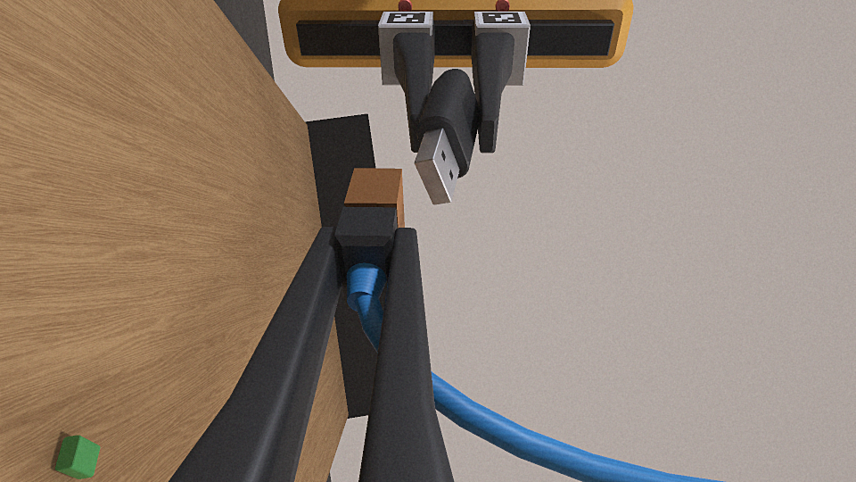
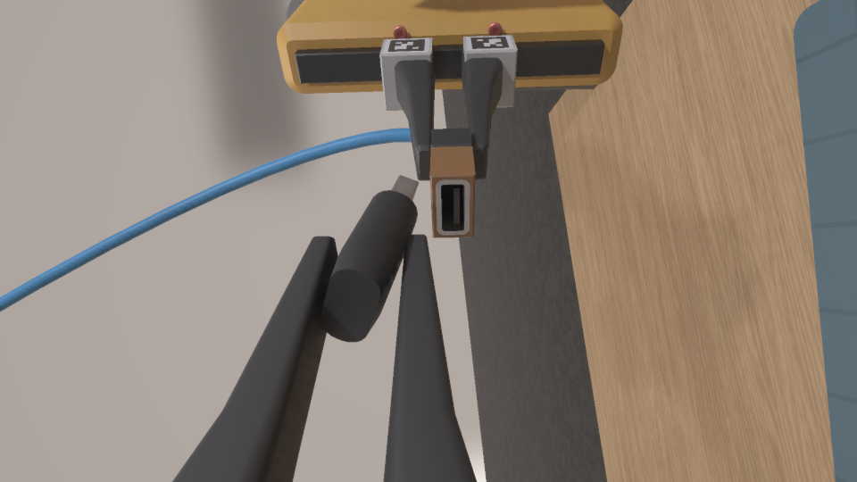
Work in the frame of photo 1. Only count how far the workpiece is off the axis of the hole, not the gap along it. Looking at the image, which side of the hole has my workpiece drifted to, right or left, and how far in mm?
Right, 10.5 mm
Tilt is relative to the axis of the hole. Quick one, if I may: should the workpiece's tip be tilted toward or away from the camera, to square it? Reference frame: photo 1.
Toward
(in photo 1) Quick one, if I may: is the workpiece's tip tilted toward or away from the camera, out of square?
Away
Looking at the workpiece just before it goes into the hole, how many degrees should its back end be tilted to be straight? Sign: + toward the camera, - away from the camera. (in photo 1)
-8°
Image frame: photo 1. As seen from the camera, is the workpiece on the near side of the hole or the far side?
near
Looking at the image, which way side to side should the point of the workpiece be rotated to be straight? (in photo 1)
Right
